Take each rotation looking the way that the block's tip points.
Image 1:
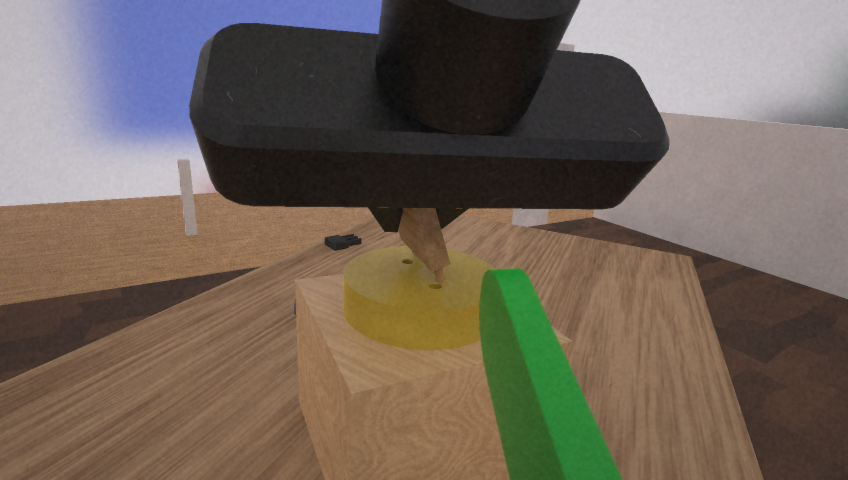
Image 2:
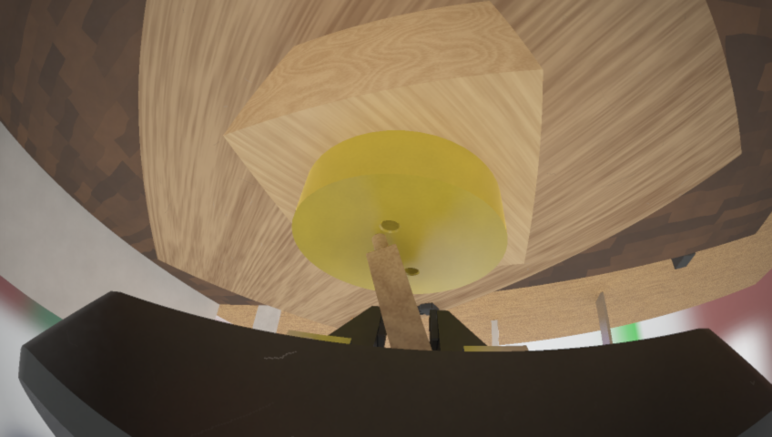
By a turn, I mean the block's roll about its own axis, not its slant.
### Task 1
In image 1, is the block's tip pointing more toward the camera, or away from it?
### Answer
Away
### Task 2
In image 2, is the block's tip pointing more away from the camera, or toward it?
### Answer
Away
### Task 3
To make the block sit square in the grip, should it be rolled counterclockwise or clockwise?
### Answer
Clockwise
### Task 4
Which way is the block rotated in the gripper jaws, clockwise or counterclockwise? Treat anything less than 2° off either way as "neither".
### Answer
Counterclockwise
